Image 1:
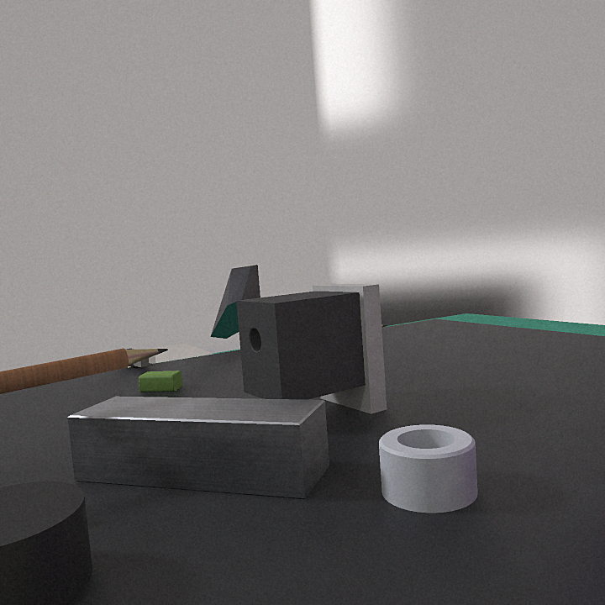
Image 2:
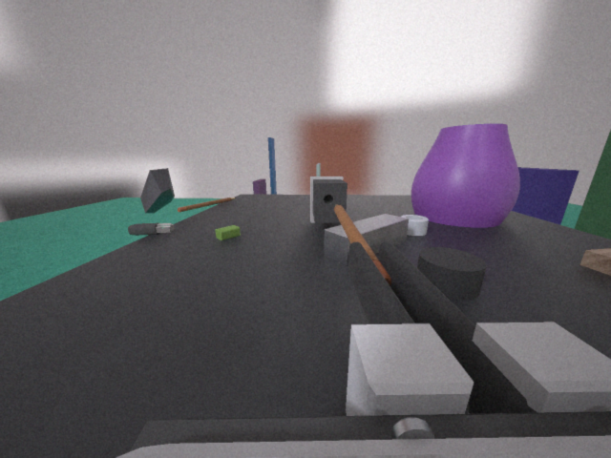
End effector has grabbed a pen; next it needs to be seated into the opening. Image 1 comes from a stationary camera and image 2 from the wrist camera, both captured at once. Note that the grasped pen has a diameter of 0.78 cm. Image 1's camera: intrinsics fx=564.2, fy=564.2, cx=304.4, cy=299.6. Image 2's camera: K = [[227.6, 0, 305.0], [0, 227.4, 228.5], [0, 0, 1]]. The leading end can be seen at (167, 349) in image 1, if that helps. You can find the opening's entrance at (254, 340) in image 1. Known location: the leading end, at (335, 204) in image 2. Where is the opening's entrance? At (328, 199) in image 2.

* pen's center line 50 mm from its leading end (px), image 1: (35, 375)
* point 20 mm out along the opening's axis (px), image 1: (214, 346)
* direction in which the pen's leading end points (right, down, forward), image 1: [0.83, -0.14, 0.55]
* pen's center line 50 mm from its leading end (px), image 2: (345, 220)
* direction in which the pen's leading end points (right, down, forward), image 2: [-0.01, -0.33, 0.94]
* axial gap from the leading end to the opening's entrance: 42 mm
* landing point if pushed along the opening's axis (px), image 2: (330, 197)
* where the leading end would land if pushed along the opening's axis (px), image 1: (256, 334)
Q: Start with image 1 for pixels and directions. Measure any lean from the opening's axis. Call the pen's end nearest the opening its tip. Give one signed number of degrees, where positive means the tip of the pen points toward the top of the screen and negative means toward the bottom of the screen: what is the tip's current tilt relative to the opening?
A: 2
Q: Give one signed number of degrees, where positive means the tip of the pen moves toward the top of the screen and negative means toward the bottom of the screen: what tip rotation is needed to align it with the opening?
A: -2
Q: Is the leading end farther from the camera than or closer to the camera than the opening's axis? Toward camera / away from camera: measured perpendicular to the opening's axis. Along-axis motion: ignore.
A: closer
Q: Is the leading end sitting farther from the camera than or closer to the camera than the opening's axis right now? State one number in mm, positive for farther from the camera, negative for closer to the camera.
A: -3
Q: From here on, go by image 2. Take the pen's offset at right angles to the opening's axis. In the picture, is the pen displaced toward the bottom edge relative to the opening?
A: No
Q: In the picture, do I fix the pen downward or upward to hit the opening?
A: Fix it downward in the picture.
